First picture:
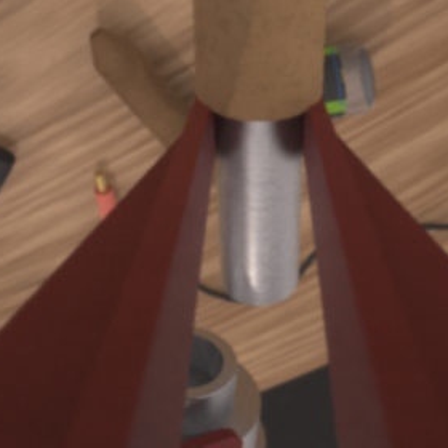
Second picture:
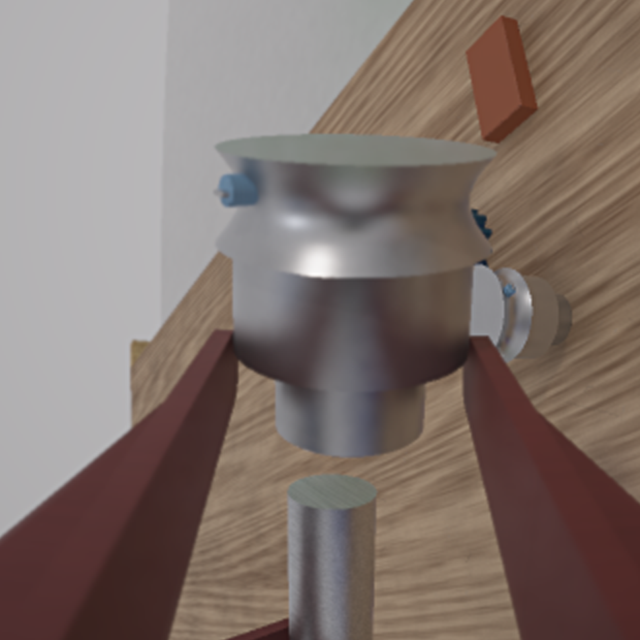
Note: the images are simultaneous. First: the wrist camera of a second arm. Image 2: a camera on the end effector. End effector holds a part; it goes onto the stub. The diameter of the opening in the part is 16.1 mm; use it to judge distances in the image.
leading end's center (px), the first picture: (184, 360)
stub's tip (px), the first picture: (259, 278)
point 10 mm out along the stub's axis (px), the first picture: (259, 312)
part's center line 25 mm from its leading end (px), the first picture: (182, 430)
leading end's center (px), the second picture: (349, 425)
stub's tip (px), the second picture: (332, 491)
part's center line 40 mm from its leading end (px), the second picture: (355, 154)
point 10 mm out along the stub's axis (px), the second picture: (332, 437)
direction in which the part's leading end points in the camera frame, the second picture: [-0.03, 0.99, 0.16]
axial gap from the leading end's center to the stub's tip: 18.0 mm
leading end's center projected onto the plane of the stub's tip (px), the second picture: (347, 533)
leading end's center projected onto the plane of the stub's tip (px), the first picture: (178, 300)
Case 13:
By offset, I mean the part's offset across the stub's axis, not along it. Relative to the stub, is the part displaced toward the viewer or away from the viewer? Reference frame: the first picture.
Toward the viewer
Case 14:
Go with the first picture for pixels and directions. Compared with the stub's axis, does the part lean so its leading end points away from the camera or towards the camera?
away
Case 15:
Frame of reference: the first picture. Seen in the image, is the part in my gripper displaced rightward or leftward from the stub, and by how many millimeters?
Leftward, 15.7 mm
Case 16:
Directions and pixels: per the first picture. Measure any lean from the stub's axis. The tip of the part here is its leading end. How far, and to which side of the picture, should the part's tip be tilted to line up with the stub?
5° to the left
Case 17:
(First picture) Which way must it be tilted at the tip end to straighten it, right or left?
left
